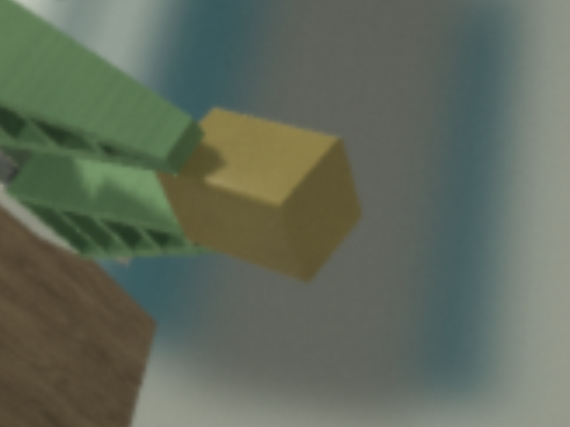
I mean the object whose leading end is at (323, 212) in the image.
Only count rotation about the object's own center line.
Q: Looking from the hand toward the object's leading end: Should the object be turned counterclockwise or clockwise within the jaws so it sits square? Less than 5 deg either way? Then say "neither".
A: Clockwise
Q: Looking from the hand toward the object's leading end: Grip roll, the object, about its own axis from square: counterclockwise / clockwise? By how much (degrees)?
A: 14 deg counterclockwise
